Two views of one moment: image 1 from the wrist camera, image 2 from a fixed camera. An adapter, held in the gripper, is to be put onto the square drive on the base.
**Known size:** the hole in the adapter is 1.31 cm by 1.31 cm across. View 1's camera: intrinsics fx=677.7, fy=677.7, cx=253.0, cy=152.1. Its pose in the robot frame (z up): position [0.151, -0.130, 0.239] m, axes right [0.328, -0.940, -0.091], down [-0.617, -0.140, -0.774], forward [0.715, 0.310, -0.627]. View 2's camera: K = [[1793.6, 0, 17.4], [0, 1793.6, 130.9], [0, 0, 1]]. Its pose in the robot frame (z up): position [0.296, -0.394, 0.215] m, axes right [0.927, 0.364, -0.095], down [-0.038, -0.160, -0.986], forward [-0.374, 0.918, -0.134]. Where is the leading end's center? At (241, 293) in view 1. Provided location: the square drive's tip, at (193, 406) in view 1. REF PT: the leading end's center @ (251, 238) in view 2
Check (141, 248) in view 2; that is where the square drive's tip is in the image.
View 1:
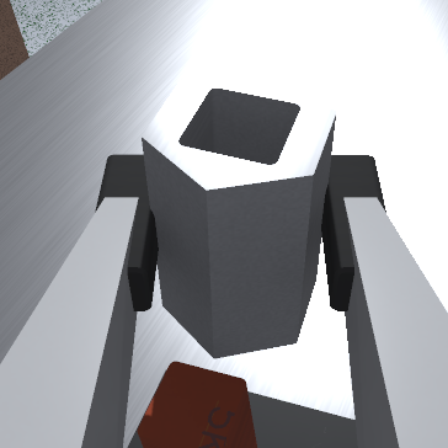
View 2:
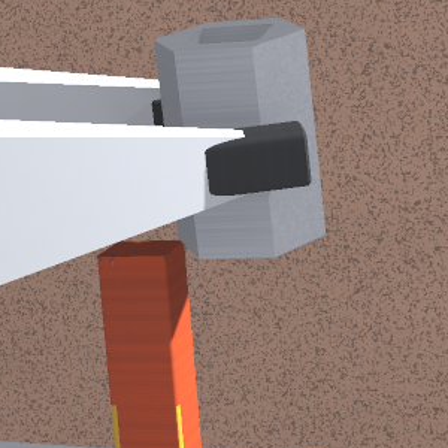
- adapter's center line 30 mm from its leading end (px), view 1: (241, 159)
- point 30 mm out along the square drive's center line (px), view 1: (155, 270)
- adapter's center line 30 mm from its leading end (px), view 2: (232, 70)
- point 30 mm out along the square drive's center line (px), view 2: (126, 81)
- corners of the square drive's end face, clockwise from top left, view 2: (95, 256), (118, 241), (185, 240), (164, 256)
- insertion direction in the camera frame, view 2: [0.09, 0.99, 0.13]
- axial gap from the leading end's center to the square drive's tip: 1.6 mm
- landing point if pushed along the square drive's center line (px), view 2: (251, 247)
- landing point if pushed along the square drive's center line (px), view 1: (242, 299)
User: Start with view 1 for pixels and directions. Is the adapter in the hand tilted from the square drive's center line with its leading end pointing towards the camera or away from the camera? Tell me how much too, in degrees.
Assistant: away, 4°
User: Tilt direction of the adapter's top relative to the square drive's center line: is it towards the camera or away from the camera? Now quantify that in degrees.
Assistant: towards, 4°
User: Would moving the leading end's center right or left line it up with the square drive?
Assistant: left
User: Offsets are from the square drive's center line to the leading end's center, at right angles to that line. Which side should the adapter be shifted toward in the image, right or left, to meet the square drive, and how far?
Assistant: Left, 10.8 mm
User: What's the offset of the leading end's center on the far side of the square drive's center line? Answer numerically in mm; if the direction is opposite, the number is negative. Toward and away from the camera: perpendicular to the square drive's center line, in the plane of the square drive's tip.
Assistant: +17.2
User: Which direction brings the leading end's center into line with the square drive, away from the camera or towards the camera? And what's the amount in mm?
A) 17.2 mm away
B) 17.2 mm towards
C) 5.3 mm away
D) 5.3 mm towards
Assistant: B
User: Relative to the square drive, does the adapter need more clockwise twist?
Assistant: Yes.
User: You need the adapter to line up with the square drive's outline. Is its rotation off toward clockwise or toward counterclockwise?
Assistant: It's off toward counterclockwise.
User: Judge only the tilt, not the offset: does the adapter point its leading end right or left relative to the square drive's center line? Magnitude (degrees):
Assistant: left, 5°
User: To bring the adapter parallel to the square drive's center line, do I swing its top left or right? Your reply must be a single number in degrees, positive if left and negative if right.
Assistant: +5
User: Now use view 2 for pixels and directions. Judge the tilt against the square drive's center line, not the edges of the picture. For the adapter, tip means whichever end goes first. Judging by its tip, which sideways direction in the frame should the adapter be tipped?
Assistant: Left
